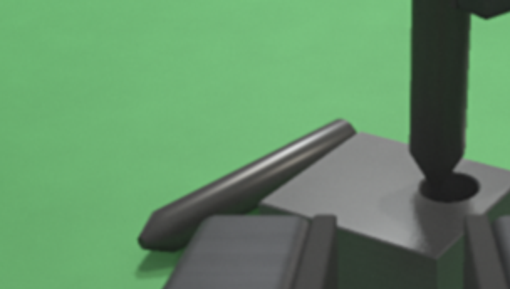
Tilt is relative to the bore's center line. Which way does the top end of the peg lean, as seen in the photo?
Right
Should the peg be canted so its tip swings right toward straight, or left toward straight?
Right
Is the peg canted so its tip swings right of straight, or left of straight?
Left
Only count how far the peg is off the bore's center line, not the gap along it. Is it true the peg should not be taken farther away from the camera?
Yes
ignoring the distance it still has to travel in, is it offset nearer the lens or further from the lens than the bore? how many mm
further from the lens, 2.6 mm
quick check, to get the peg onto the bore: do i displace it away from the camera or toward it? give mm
toward the camera, 2.6 mm
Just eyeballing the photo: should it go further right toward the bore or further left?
It should go further right.
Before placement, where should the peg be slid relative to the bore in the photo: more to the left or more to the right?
It should be slid more to the right.
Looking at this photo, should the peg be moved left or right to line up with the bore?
It should be moved right.
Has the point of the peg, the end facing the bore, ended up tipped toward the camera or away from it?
Toward the camera
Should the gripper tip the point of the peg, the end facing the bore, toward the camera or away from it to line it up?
Away from it
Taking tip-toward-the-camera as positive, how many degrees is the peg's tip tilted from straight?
3 degrees
